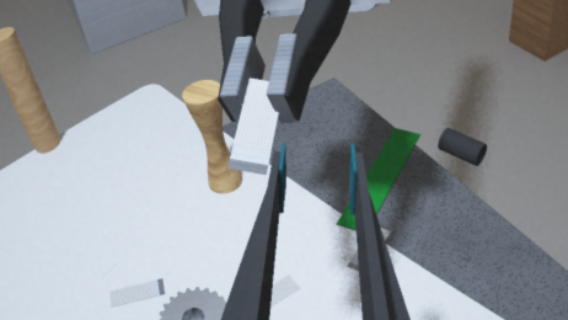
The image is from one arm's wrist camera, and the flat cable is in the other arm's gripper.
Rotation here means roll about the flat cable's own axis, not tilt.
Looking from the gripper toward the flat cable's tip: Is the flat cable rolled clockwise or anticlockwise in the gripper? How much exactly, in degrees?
Anticlockwise, 19 degrees
